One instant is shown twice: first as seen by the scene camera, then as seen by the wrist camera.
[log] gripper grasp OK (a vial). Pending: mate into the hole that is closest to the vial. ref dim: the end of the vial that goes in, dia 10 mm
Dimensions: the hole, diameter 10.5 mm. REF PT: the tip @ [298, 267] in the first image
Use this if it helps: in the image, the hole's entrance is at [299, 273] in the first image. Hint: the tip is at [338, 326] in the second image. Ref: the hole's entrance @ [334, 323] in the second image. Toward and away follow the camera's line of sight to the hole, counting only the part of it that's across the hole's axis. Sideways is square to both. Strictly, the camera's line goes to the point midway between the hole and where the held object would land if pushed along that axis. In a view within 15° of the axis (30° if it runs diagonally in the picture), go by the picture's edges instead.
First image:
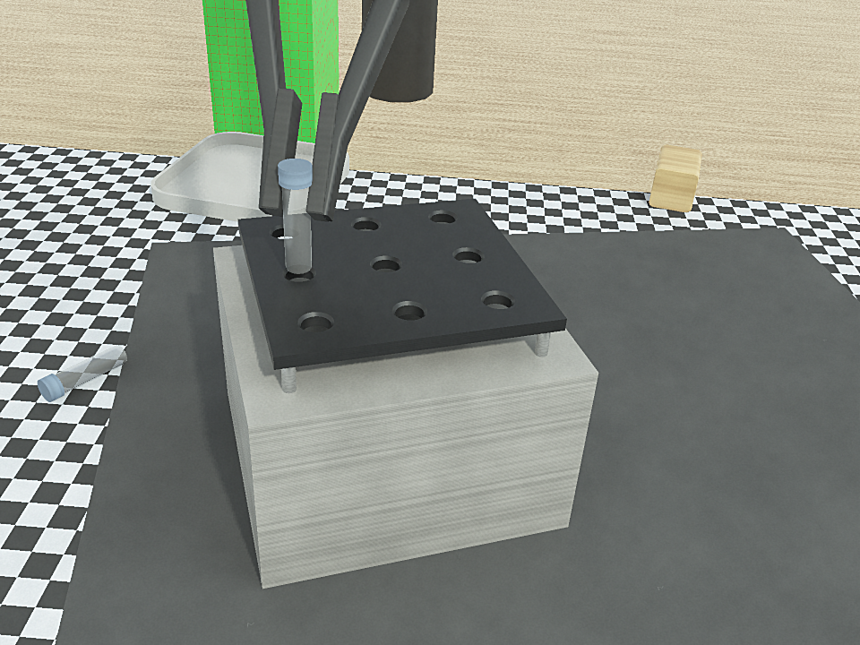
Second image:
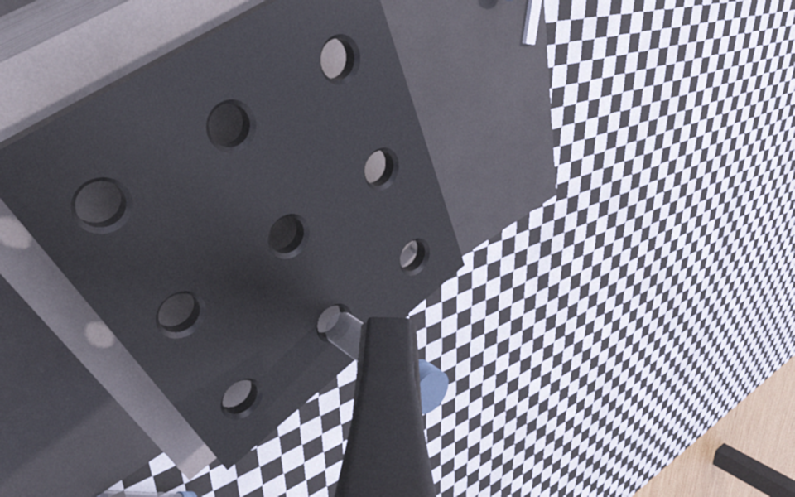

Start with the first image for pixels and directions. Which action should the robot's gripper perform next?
It's lined up and straight, so guide it straight in.
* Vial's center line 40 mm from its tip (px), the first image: [295, 170]
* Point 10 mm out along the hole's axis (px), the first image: [298, 250]
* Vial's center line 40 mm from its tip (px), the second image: [425, 388]
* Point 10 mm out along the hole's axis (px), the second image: [353, 336]
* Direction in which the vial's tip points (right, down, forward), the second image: [-0.62, -0.31, 0.72]
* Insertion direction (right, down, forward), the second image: [-0.62, -0.31, 0.72]
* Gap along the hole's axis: 2 mm
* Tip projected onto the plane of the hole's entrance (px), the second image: [334, 323]
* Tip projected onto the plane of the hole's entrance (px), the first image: [299, 272]
